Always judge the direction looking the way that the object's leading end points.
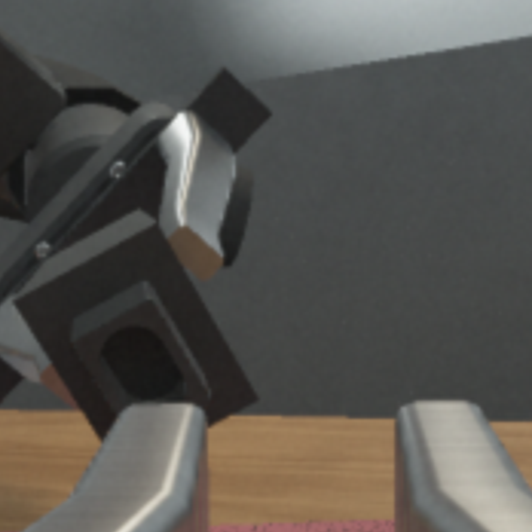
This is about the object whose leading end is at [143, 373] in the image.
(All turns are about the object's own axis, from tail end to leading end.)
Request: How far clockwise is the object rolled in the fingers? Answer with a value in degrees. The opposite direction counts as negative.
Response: -18

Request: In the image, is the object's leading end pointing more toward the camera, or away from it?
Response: toward

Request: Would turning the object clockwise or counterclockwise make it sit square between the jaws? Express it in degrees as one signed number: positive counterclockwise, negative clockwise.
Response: -18
